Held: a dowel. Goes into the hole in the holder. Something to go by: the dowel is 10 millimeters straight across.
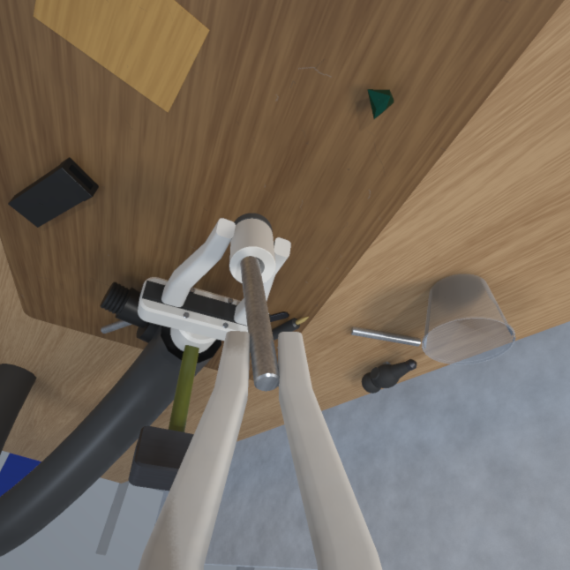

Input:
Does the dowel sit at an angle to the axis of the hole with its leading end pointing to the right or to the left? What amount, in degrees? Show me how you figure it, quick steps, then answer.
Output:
Leading end at [249, 263]
50 mm back along its center line: [259, 329]
If it were straight, that would be at [250, 329]
The difference has a component of 8.8 px to the right
At about 2.36 px/mm, that's 8.8 / 2.36 = 3.7 mm
Its tail end leans asin(3.7 / 50) = 4° that way, so its leading end points to the left
Answer: Left, 4 degrees
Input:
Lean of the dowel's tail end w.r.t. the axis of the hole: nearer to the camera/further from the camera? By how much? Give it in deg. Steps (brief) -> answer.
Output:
If it were straight, the dowel would be seen about 33° from end-on
It's seen about 34° from end-on
Its tail end leans 34 - 33 = 1° further from the camera, so its leading end points nearer to the camera
Answer: Further, 1 degree
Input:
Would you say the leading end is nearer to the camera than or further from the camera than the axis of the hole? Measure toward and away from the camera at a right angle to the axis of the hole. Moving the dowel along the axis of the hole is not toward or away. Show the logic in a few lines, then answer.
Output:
Leading end at [249, 263], hole at [252, 267]
Gap along the axis ≈ 6.3 mm
Pushed straight in, it lands at [249, 257]
Its miss has a component of 10.2 px nearer to the camera
Scale that way ≈ 1.6 px/mm
Offset = 10.2 / 1.6 = 6.4 mm
Answer: Nearer
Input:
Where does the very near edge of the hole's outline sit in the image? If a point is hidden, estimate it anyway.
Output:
[252, 256]
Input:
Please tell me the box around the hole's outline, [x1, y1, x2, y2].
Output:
[240, 256, 264, 277]
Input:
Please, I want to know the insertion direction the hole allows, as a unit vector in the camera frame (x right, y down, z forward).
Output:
[-0.05, -0.68, 0.73]
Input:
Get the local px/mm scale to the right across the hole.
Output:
1.9
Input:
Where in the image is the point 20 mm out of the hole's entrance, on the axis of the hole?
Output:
[253, 289]
